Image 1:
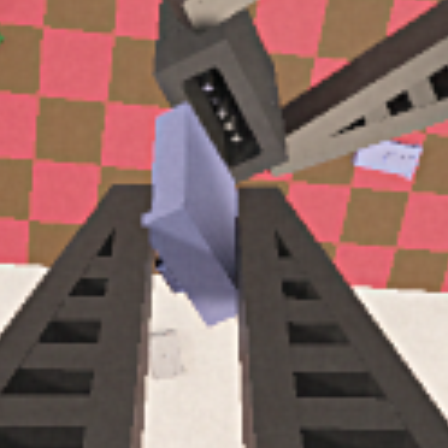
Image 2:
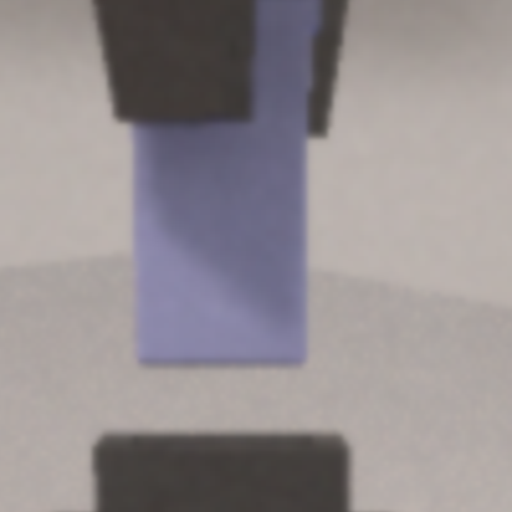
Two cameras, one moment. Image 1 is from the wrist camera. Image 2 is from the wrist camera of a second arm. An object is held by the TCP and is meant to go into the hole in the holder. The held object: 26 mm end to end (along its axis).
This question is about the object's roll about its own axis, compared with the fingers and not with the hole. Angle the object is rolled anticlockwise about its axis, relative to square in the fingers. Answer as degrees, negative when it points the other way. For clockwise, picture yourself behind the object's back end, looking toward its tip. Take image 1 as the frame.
29
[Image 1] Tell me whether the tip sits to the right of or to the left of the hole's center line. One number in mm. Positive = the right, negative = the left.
-3.3
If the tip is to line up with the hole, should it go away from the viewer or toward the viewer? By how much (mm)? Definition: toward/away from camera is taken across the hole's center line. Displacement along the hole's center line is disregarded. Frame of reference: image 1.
toward, 1.7 mm
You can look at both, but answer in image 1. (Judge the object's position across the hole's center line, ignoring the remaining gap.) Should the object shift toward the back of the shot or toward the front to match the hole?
Toward the front
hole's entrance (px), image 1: (222, 119)
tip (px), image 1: (196, 150)
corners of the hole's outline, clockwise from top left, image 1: (179, 83), (217, 64), (264, 153), (227, 169)
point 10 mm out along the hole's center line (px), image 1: (224, 155)
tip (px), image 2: (221, 363)
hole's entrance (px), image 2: (222, 439)
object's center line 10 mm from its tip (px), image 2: (220, 230)
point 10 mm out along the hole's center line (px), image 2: (222, 304)
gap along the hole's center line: 5.4 mm
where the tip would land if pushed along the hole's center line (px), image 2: (221, 433)
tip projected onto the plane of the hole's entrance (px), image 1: (196, 131)
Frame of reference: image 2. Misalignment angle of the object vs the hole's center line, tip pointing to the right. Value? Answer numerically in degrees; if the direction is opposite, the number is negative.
0
